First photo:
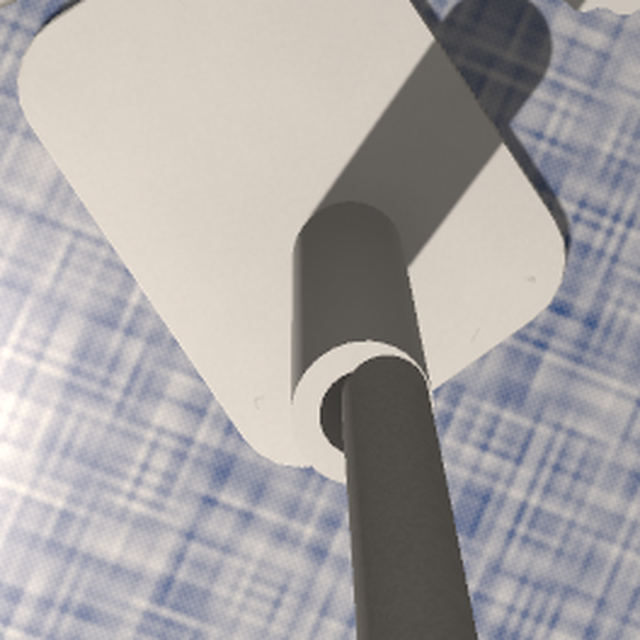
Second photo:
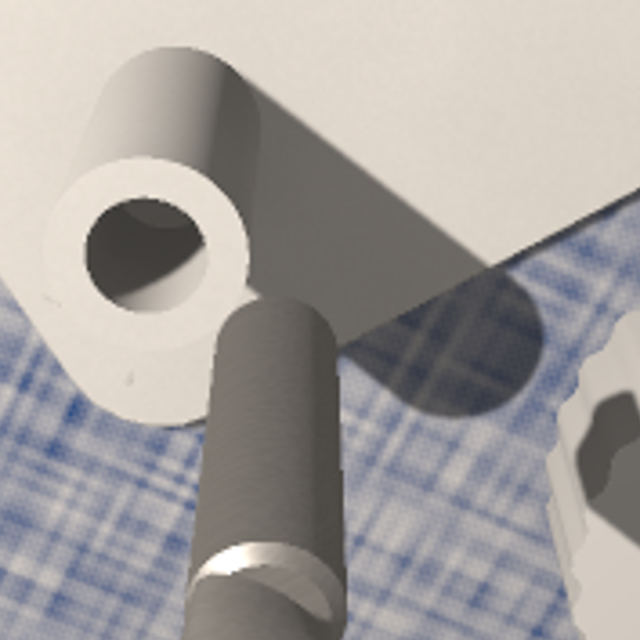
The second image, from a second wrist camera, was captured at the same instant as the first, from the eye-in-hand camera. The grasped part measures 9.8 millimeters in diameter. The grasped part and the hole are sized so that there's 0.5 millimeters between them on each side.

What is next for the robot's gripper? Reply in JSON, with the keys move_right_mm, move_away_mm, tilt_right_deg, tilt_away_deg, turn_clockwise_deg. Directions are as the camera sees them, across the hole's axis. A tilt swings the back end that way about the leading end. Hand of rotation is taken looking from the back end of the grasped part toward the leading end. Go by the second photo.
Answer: {"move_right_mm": -11.9, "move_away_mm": -0.3, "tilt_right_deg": 0, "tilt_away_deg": 0, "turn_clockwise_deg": 0}
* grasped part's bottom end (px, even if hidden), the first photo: (384, 393)
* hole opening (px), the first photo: (362, 412)
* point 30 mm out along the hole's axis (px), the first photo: (380, 611)
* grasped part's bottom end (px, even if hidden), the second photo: (276, 348)
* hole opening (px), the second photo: (146, 256)
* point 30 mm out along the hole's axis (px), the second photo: (109, 403)
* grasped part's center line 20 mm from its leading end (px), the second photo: (271, 463)
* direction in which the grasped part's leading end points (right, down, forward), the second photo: [0.03, -0.41, 0.91]
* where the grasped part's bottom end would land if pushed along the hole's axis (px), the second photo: (279, 279)
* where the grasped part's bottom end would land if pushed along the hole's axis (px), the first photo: (375, 318)
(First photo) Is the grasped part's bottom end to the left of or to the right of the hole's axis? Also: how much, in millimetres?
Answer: 2.8 mm right
